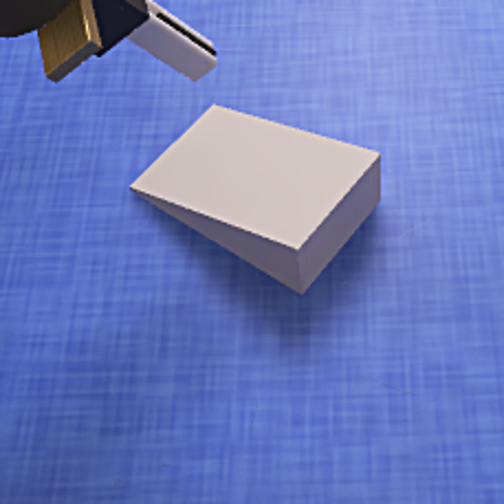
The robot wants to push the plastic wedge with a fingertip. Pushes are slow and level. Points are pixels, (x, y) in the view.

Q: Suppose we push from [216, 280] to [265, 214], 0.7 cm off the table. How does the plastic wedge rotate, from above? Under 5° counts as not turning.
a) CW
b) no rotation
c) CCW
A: b
